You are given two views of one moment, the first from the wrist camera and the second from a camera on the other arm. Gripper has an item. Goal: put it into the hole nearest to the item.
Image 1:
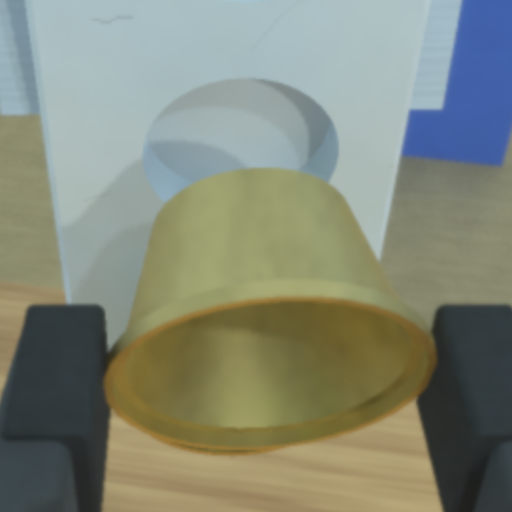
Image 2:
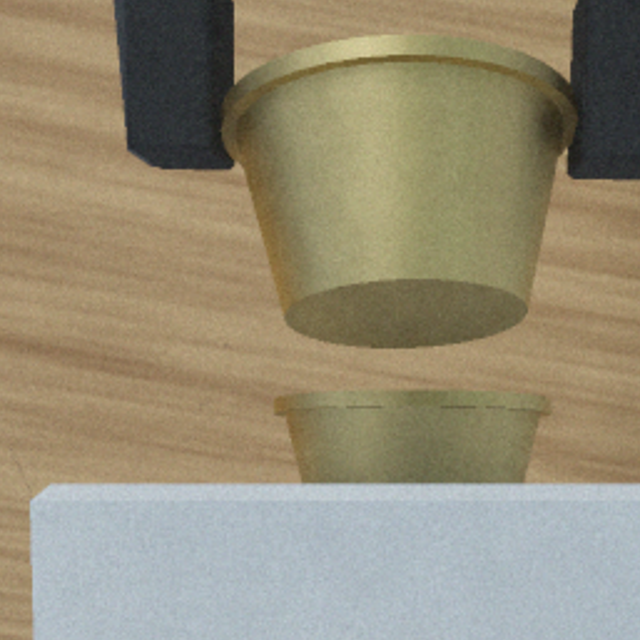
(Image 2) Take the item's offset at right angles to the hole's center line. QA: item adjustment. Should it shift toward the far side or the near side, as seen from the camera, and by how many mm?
Far side, 4 mm
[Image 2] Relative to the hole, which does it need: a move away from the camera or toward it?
away
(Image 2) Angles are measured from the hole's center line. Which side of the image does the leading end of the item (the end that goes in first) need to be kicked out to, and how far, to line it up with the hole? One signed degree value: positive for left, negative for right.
2°
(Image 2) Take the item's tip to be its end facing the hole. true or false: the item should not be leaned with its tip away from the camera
false
